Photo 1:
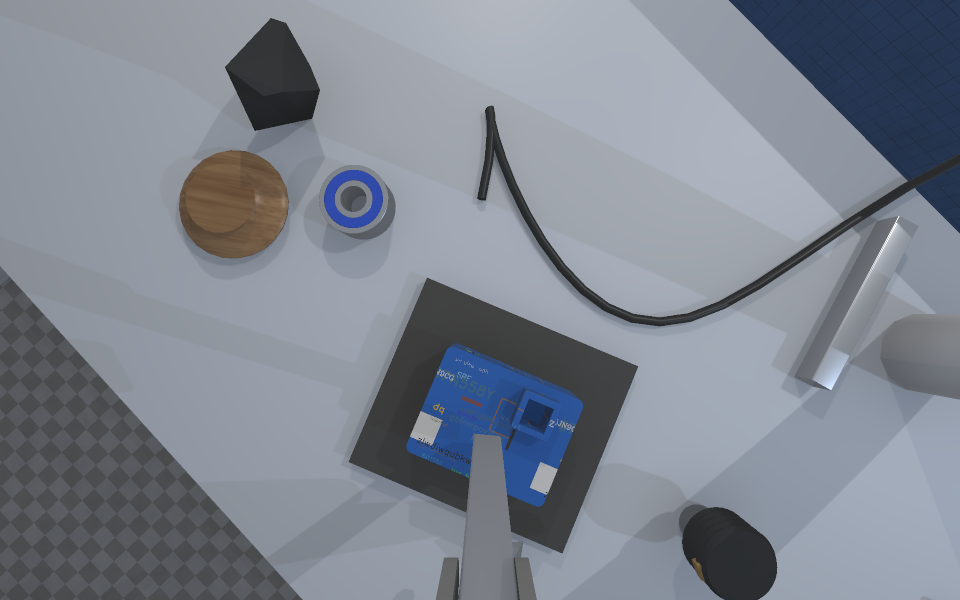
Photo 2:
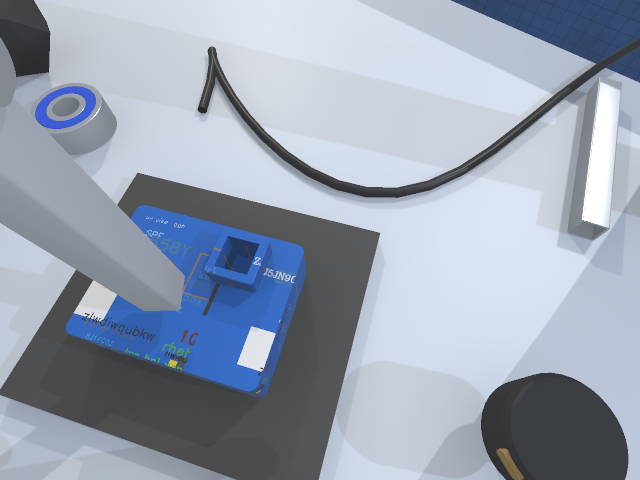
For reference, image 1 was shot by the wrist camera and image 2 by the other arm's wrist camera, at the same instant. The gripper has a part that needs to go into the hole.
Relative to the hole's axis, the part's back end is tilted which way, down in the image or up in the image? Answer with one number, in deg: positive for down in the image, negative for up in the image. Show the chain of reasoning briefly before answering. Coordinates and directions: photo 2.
Tip at [164, 292]
50 mm back along its center line: [97, 238]
If it were straight, that would be at [98, 233]
The difference has a component of 5.2 px down in the image
At about 3.25 px/mm, that's 5.2 / 3.25 = 1.6 mm
Its back end leans asin(1.6 / 50) = 2° that way, so its tip points up in the image
So: 2
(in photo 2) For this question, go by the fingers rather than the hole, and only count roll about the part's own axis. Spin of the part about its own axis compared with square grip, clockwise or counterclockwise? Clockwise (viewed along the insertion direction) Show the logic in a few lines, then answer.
Across its tip, its midline runs from [160, 310] to [166, 274]
Square in the fingers, that would run from [162, 310] to [165, 274]
So it's rolled about 5° clockwise
So: clockwise
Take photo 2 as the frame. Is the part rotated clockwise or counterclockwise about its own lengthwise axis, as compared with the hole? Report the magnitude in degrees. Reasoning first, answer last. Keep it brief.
Across its tip, its midline runs from [160, 310] to [166, 274]
Matched to the hole, that would run from [155, 309] to [172, 275]
So it's rolled about 17° counterclockwise
So: 17° counterclockwise
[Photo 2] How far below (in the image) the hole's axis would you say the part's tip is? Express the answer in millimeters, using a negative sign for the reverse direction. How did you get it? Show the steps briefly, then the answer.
Tip at [164, 292], hole at [237, 254]
Gap along the axis ≈ 5.4 mm
Pushed straight in, it lands at [168, 296]
Its miss has a component of 42.2 px down in the image
Scale that way ≈ 2.21 px/mm
Offset = 42.2 / 2.21 = 19.1 mm
So: 19.1
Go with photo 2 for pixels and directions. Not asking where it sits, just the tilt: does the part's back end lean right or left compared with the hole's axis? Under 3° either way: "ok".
ok
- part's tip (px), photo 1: [486, 448]
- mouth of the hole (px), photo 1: [536, 416]
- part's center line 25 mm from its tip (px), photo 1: [486, 468]
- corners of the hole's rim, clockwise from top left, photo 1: [529, 398], [554, 409], [543, 434], [518, 423]
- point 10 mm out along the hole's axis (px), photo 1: [538, 421]
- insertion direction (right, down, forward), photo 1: [0.00, 0.03, 1.00]
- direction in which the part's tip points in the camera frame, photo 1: [0.00, 0.00, 1.00]
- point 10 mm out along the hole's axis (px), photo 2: [232, 244]
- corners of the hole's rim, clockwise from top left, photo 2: [227, 235], [259, 244], [246, 274], [213, 265]
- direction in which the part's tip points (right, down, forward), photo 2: [0.01, 0.43, 0.90]
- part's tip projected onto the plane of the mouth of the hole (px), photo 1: [486, 445]
